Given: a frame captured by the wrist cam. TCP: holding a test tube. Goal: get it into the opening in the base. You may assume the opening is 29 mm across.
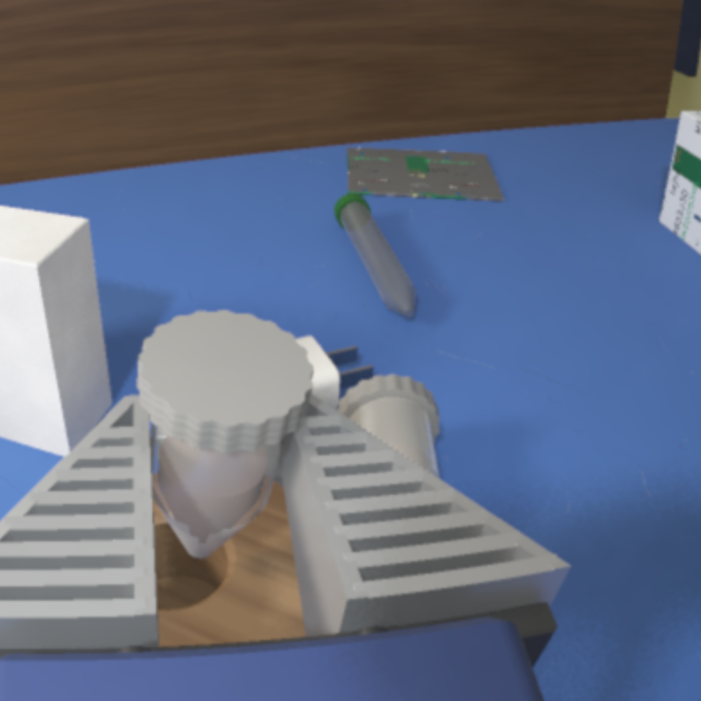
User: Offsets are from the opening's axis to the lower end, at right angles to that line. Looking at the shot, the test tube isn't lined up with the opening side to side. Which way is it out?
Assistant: Right
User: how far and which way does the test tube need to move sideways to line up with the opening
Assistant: 7.3 mm left
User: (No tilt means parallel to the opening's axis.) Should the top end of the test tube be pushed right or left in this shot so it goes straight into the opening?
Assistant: Left.
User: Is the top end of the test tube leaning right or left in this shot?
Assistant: Right.
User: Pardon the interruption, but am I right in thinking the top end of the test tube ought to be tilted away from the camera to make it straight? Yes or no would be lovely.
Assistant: Yes
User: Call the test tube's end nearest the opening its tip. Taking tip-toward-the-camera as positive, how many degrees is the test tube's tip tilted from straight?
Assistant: -3.9 degrees
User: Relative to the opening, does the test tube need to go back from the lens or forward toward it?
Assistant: Back from the lens, 4.8 mm.
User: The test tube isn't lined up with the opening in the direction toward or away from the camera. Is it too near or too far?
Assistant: Too near
